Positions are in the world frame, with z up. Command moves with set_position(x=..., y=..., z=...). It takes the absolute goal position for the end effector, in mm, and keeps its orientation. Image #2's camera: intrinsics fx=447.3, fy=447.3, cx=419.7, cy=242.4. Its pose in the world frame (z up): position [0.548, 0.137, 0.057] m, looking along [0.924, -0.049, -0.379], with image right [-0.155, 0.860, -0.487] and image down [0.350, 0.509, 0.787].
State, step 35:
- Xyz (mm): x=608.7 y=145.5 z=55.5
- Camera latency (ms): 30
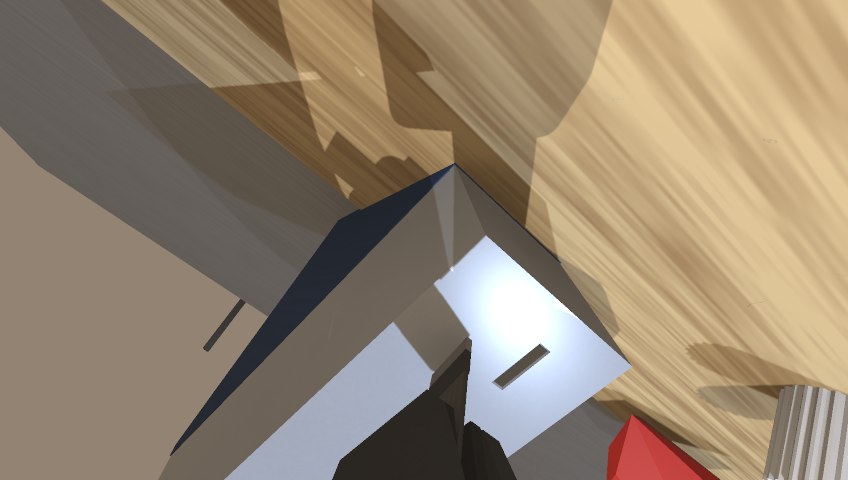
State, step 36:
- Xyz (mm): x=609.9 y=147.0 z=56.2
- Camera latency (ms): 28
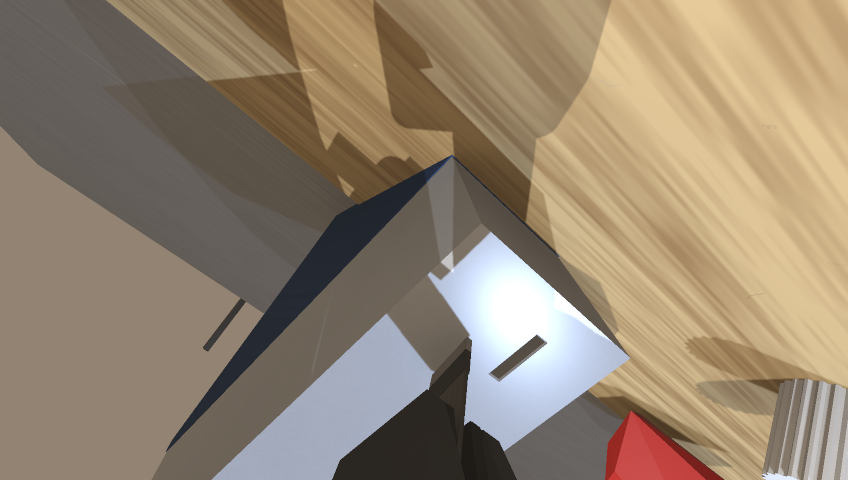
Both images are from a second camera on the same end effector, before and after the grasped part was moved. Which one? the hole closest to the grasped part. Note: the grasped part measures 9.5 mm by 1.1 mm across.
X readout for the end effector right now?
609.9
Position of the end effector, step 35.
x=608.7 y=145.5 z=55.5
